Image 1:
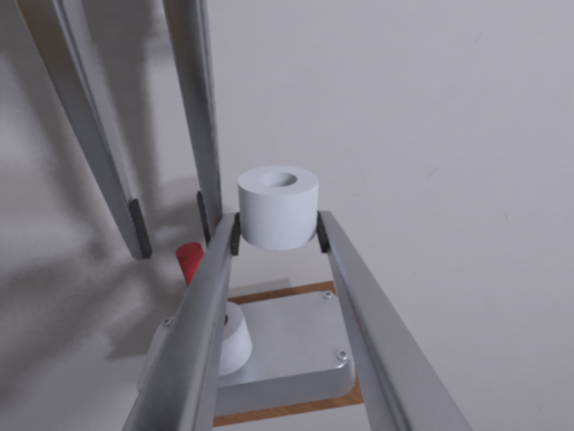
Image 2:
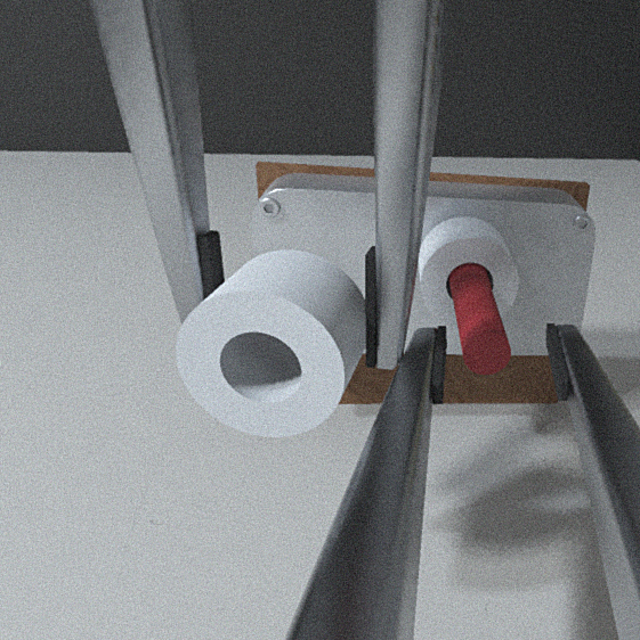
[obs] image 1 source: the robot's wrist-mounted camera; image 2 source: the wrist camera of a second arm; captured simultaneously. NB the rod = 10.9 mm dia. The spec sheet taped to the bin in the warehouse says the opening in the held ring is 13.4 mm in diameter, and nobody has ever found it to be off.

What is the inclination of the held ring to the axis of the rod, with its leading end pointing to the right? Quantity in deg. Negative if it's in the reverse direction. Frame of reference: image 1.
-9
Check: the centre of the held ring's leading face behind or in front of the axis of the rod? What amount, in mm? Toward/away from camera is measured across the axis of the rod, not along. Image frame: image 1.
20.1 mm in front
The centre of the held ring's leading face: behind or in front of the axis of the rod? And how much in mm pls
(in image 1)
20.1 mm in front
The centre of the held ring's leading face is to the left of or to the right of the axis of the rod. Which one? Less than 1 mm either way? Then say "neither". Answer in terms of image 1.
right
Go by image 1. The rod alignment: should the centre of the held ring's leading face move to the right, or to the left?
left
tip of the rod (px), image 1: (188, 249)
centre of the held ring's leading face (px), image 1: (278, 230)
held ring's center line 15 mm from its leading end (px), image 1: (278, 193)
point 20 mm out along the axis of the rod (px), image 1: (173, 206)
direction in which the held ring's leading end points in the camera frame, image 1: [0.00, 0.89, 0.46]
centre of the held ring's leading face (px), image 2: (299, 317)
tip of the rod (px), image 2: (487, 353)
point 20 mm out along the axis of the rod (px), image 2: (499, 402)
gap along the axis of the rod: 8.4 mm
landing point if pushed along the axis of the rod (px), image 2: (305, 299)
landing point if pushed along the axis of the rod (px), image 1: (282, 249)
